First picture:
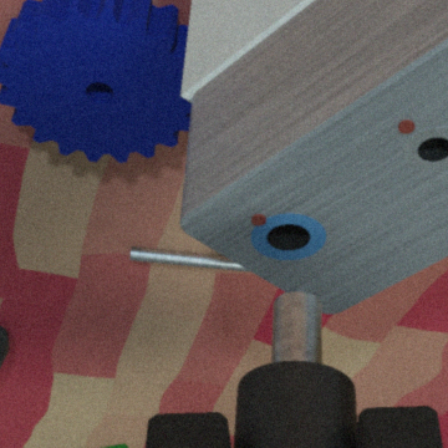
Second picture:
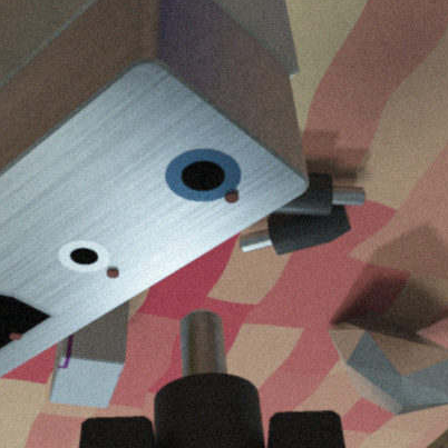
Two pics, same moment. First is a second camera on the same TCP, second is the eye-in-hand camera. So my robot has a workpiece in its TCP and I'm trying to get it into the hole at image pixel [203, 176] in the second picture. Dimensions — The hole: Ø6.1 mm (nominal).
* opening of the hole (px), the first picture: (288, 237)
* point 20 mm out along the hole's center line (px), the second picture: (206, 301)
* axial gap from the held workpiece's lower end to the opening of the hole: 16 mm
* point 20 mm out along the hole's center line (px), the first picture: (292, 374)
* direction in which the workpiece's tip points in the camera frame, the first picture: [0.02, -0.66, 0.75]
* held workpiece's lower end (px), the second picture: (200, 317)
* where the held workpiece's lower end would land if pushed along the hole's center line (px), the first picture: (293, 192)
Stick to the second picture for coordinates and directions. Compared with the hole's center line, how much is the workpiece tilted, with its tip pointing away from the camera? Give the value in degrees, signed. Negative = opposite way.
0
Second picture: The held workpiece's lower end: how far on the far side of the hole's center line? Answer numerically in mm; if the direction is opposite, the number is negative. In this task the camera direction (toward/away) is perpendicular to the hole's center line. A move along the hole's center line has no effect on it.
10
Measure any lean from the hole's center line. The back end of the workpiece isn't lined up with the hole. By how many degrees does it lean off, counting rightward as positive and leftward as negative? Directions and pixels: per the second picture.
+2°
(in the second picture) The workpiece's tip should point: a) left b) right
b
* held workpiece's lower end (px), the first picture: (297, 299)
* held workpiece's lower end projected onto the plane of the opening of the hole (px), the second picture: (198, 221)
